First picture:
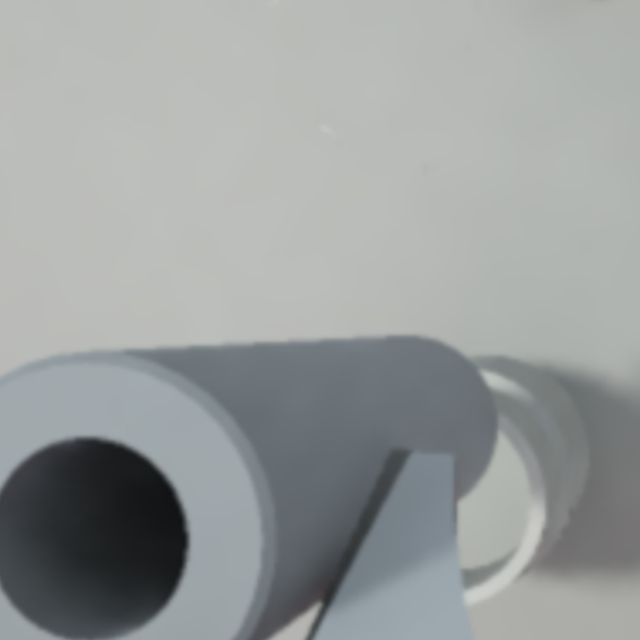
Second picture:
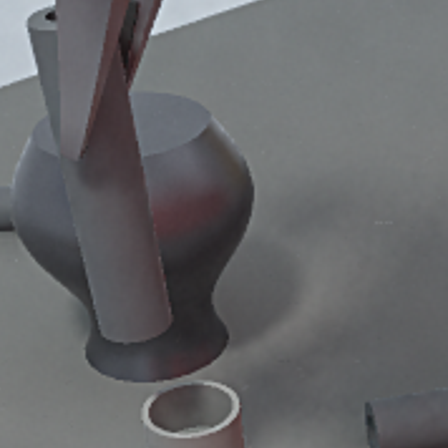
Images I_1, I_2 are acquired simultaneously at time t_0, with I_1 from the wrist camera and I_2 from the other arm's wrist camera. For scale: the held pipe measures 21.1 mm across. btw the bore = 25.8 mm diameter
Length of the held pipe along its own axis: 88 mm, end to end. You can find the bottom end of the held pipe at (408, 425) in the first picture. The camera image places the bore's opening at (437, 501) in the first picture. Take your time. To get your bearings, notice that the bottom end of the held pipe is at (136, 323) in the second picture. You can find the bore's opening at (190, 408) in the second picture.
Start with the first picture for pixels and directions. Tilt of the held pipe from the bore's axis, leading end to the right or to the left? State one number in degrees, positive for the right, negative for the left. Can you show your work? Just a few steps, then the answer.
Leading end at (408, 425)
50 mm back along its center line: (283, 470)
If it were straight, that would be at (281, 495)
The difference has a component of 1.3 px to the right
At about 12.03 px/mm, that's 1.3 / 12.03 = 0.1 mm
Its back end leans asin(0.1 / 50) = 0° that way
Answer: 0
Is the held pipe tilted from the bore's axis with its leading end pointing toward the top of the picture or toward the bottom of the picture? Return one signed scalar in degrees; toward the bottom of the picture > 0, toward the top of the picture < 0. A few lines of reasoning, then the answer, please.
Leading end at (408, 425)
50 mm back along its center line: (283, 470)
If it were straight, that would be at (281, 495)
The difference has a component of 24.6 px toward the top of the picture
At about 12.14 px/mm, that's 24.6 / 12.14 = 2.0 mm
Its back end leans asin(2.0 / 50) = 2° that way, so its leading end points toward the bottom of the picture
Answer: 2
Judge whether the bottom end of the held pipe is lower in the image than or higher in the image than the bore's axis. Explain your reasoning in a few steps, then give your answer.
Leading end at (408, 425), bore at (437, 501)
Gap along the axis ≈ 27.8 mm
Pushed straight in, it lands at (450, 402)
Its miss has a component of 98.7 px toward the top of the picture
Scale that way ≈ 7.34 px/mm
Offset = 98.7 / 7.34 = 13.4 mm
Answer: Higher
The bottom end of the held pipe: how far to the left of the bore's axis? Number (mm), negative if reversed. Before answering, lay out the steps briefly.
Leading end at (408, 425), bore at (437, 501)
Gap along the axis ≈ 27.8 mm
Pushed straight in, it lands at (450, 402)
Its miss has a component of 14.2 px to the right
Scale that way ≈ 7.31 px/mm
Offset = 14.2 / 7.31 = 1.9 mm
Answer: -1.9
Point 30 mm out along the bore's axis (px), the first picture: (388, 544)
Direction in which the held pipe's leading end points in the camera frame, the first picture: [0.06, -0.02, 1.00]
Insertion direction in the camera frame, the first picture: [0.06, -0.06, 1.00]
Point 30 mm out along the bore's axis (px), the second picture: (178, 322)
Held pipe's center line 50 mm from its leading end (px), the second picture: (100, 160)
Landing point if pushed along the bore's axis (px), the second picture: (149, 401)
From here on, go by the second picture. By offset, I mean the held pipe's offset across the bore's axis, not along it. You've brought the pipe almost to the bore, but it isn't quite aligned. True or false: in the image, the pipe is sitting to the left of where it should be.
True
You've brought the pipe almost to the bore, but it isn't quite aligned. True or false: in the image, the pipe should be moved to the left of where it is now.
False
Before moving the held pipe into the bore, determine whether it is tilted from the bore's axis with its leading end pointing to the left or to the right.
Right
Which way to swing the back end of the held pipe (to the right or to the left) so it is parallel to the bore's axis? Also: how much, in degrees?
Right, 2°
